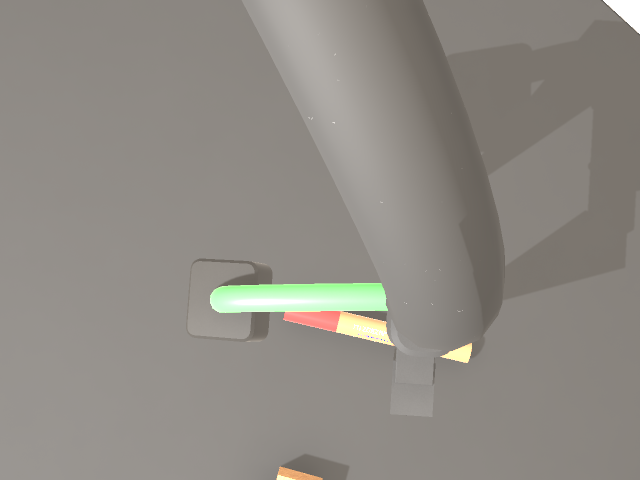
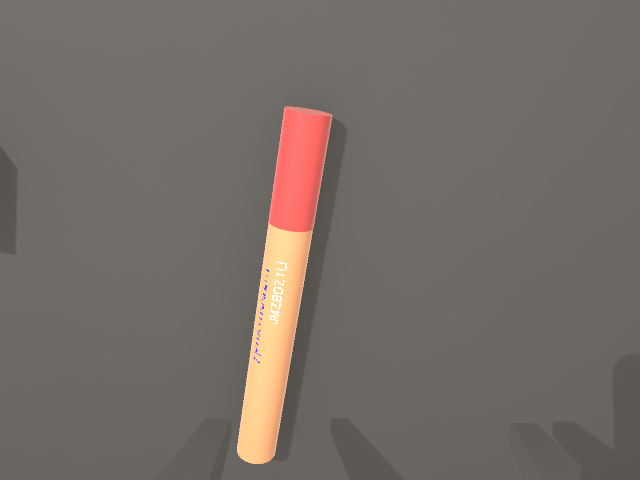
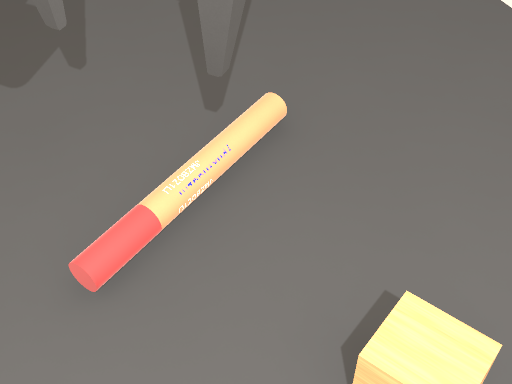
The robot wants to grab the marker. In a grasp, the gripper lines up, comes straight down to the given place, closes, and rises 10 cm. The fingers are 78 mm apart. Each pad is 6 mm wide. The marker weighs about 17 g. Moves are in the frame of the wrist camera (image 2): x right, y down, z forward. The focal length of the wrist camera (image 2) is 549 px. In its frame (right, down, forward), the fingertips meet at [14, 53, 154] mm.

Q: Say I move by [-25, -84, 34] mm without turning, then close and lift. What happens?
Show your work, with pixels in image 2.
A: Open fingertips: [174, 147] and [401, 147]
Their height above the table: 7 mm
Way in: clear.
The fingers overlap it by 9 mm from their tips.
Width at the pads: 16 mm
Once gripped, the pads press on it about 5° from head-on.
Weight: about 17 g
Center of mass: [279, 298], 57 mm horizontally from the middle of where it's gripped
The pads can hold that.
Answer: It's held firmly, and lifts cleanly.

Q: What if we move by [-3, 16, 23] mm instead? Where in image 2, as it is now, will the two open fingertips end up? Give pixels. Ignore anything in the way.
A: [233, 450] and [475, 454]

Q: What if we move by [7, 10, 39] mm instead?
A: [268, 414] and [490, 418]

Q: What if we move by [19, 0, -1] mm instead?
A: [297, 425] and [577, 430]

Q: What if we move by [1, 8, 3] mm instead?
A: [235, 447] and [506, 451]
